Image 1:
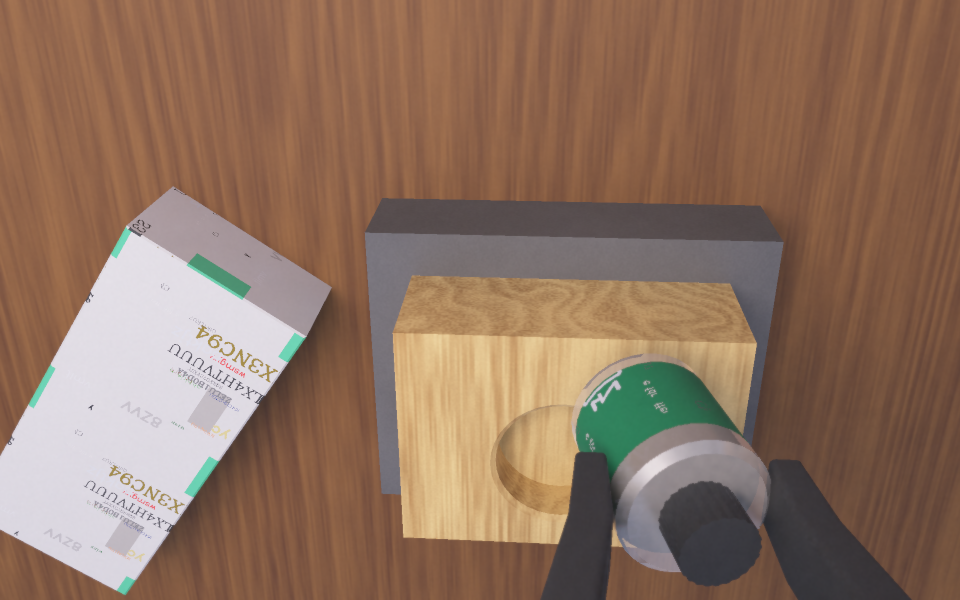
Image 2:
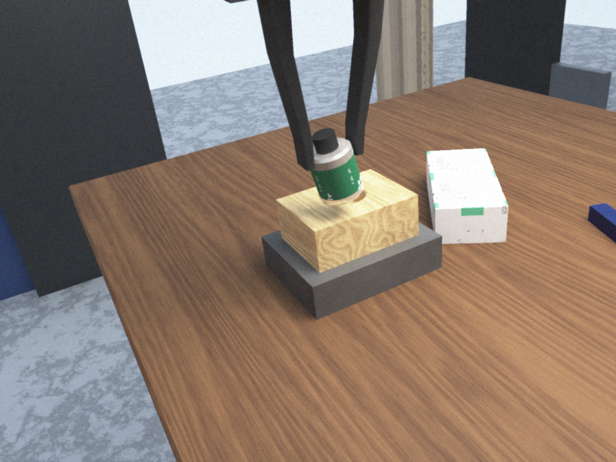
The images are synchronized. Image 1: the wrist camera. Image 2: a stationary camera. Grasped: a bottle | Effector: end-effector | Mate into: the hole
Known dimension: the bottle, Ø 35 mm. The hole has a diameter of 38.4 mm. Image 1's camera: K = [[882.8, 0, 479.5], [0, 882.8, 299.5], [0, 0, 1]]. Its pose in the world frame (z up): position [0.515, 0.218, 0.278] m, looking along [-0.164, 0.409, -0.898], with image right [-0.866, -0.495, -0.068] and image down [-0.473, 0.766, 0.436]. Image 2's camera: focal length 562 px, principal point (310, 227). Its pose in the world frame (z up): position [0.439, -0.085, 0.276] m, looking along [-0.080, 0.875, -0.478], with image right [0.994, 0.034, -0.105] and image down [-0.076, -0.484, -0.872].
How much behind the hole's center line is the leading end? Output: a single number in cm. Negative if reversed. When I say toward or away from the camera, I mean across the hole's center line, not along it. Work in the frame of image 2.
-3.55
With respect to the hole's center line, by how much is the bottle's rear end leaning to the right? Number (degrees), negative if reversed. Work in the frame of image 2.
-11.0
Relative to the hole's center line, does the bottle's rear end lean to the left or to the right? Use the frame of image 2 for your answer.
left
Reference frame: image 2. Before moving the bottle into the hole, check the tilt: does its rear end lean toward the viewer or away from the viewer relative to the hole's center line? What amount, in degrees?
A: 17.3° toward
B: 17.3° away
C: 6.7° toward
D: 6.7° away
C
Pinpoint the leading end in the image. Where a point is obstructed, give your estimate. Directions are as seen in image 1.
(636, 410)
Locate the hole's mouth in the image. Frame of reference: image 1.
(561, 465)
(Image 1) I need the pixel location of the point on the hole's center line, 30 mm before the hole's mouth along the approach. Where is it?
(563, 535)
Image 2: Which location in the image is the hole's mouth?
(342, 194)
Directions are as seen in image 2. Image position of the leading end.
(342, 193)
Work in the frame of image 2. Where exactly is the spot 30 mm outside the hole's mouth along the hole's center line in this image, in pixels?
(340, 161)
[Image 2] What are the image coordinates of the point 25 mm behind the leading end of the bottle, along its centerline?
(333, 166)
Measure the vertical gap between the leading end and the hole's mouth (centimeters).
1.75
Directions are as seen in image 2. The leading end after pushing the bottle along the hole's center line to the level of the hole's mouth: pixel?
(343, 213)
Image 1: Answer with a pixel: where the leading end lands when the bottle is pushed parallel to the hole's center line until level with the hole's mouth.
(630, 374)
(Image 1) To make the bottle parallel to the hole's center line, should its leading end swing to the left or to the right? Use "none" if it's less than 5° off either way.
right
